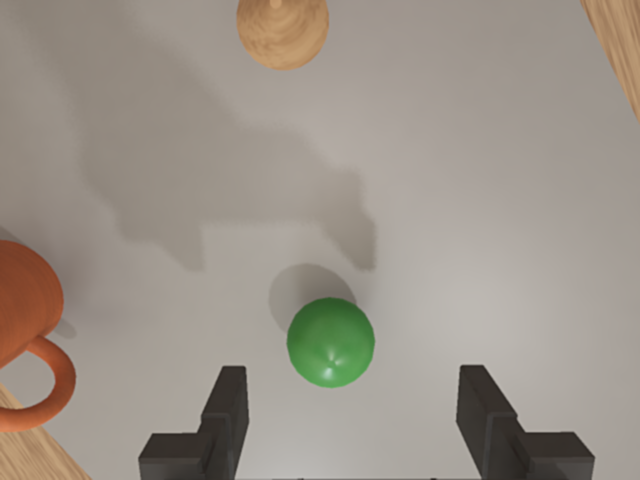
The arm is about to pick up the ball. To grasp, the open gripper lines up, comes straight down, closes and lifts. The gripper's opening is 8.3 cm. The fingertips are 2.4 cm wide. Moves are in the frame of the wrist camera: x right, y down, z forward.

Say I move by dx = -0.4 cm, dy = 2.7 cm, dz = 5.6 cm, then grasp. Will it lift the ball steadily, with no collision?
No.

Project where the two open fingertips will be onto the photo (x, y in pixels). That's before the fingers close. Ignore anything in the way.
(259, 407) and (416, 407)

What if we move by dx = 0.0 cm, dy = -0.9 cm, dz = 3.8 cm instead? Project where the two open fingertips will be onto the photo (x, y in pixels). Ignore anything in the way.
(261, 349) and (432, 348)

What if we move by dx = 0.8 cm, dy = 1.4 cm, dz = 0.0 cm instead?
(268, 429) and (477, 429)

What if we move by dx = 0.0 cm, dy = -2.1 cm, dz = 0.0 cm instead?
(248, 342) and (457, 340)

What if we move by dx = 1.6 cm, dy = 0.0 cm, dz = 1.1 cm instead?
(289, 385) and (485, 384)

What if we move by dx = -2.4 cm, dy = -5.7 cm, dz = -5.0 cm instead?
(133, 255) and (428, 252)

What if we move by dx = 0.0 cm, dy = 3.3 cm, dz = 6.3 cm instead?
(267, 413) and (420, 412)

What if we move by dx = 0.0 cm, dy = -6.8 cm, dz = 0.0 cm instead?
(248, 224) and (457, 222)

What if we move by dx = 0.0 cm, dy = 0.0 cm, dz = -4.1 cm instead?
(225, 444) and (501, 443)
